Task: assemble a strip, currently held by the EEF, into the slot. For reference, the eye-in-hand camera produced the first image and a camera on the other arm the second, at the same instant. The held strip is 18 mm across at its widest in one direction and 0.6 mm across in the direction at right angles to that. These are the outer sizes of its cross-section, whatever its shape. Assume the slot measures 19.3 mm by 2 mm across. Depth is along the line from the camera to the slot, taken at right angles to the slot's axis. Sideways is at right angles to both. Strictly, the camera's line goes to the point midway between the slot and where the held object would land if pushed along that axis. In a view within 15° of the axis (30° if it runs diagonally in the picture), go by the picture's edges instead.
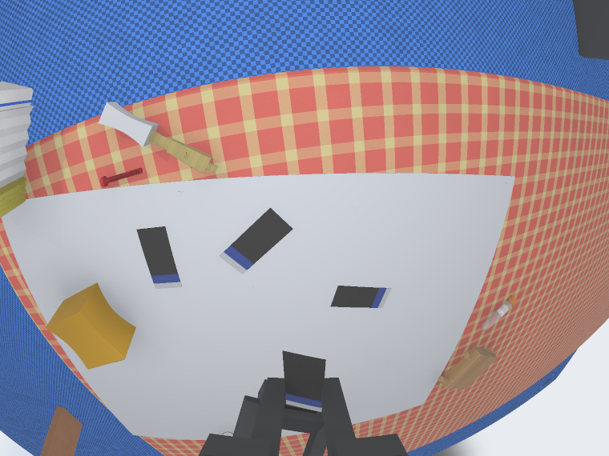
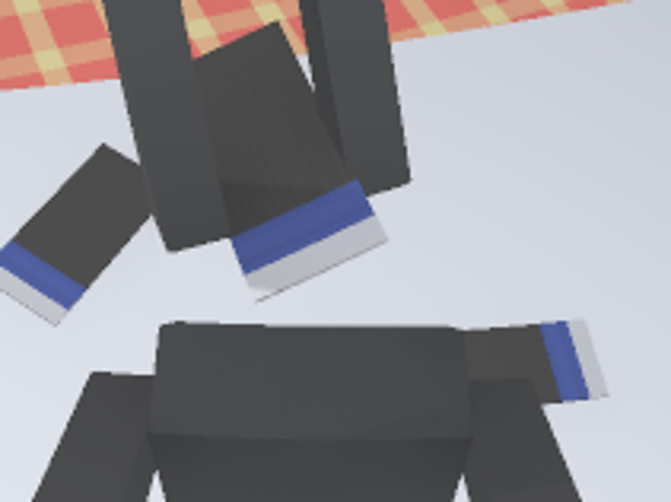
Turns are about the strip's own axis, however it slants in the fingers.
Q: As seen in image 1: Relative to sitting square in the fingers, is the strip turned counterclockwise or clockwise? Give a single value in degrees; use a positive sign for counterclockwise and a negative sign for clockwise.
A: -16
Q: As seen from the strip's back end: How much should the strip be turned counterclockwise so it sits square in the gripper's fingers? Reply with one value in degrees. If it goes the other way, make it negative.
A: +16
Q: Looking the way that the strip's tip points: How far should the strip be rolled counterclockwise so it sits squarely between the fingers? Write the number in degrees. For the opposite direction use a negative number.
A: +16
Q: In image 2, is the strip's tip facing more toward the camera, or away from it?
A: toward
